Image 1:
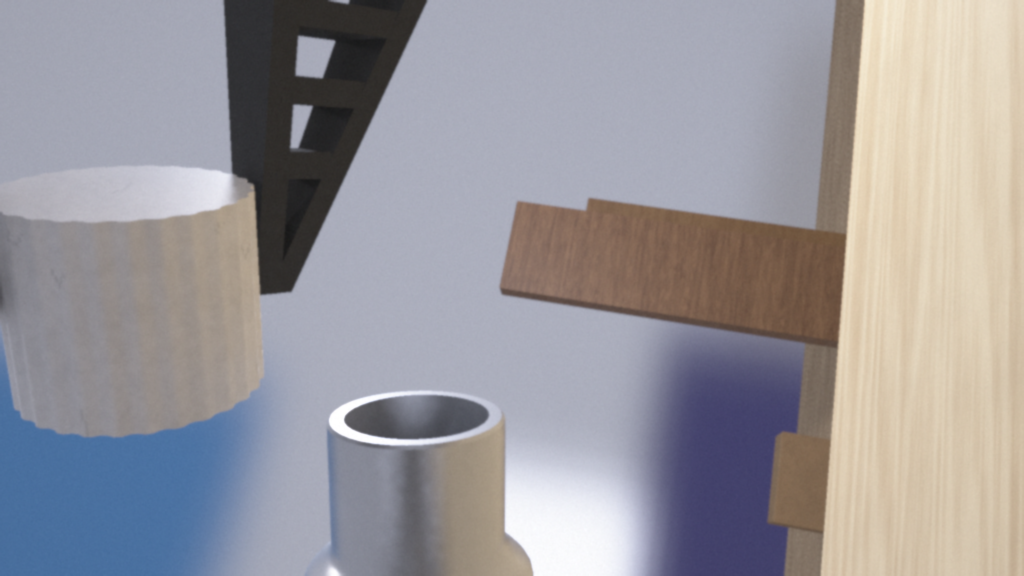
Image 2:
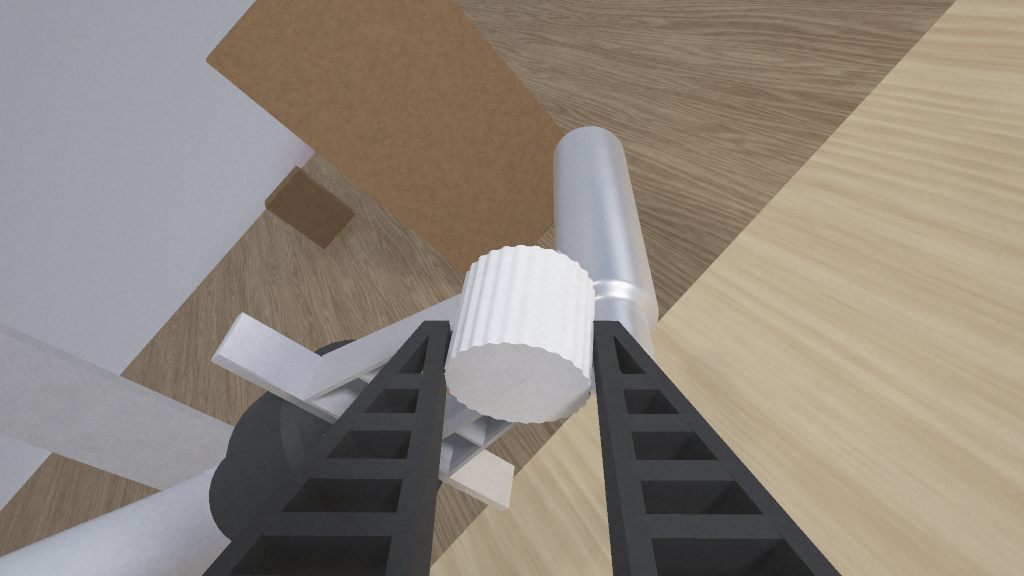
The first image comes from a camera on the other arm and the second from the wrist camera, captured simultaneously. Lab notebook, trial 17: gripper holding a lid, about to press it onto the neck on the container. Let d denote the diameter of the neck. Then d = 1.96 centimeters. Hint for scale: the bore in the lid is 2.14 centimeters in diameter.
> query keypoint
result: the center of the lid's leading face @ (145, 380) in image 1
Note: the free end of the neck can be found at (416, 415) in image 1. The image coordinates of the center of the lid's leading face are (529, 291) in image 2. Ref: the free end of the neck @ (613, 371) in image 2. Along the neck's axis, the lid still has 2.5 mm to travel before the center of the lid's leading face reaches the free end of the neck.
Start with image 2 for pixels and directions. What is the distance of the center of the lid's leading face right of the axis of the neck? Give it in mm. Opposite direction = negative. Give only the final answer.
-17.3

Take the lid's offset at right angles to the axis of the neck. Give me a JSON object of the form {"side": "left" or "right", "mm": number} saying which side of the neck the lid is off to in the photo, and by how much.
{"side": "left", "mm": 17.3}

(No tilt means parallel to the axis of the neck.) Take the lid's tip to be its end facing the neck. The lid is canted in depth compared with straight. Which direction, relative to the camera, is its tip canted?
Toward the camera

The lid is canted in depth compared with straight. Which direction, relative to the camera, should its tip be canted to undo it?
Away from the camera

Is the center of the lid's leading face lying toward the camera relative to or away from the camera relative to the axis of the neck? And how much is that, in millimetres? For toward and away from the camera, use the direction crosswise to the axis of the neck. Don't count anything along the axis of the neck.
Toward, 27.7 mm
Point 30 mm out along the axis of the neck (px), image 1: (411, 139)
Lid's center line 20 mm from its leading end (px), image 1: (127, 213)
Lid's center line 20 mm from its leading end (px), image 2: (518, 374)
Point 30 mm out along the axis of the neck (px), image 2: (627, 486)
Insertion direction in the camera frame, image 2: [0.04, -0.64, 0.77]
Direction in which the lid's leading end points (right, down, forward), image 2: [0.12, -0.75, 0.65]
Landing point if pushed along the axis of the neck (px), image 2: (529, 284)
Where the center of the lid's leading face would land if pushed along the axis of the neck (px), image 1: (146, 400)

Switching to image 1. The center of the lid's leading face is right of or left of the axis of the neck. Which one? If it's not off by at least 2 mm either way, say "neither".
Left

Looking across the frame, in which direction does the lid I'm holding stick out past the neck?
To the left.
